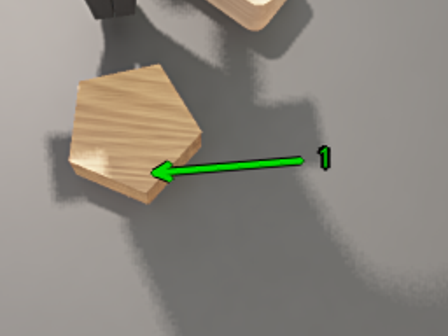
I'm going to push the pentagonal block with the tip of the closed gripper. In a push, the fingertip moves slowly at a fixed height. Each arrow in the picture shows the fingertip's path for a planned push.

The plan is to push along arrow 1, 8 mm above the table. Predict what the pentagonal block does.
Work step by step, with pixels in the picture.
The push goes from (300, 160) to (155, 172).
In the picture, it goes mostly left.
The center of mass is at (132, 133).
The push's line passes below the center of mass.
Pushing left, below the center of mass, turns it clockwise.
Answer: It slides, and turns clockwise by about 25° (seen from above).
